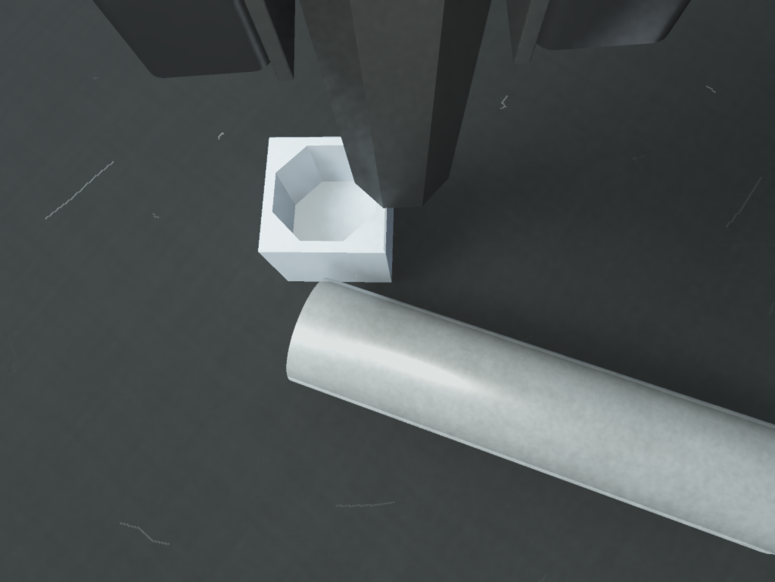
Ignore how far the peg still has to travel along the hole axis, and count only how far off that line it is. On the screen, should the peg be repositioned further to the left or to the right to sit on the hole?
It should be repositioned further to the left.

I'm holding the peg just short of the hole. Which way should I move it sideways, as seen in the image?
Left.

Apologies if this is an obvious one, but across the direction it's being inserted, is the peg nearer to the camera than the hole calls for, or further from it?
further

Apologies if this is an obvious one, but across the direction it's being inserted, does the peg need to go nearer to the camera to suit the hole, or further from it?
nearer

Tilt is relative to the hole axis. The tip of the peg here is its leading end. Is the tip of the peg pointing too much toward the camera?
No
